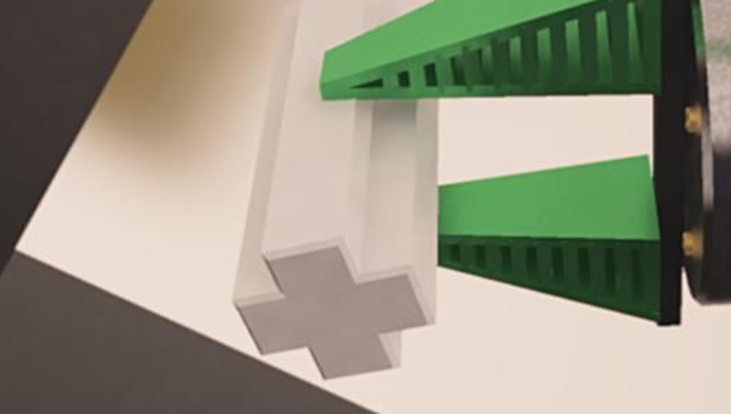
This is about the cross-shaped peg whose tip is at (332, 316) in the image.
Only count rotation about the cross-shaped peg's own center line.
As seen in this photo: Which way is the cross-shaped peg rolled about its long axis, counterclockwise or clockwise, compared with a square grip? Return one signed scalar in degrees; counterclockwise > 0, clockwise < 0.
10
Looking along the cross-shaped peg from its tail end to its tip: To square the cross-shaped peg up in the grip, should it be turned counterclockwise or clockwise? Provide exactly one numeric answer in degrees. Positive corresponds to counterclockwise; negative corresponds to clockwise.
10
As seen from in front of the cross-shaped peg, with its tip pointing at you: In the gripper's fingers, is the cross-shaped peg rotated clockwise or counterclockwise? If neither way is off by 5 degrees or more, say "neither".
Counterclockwise
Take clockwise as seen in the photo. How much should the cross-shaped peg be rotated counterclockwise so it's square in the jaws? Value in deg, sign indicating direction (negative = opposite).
-10
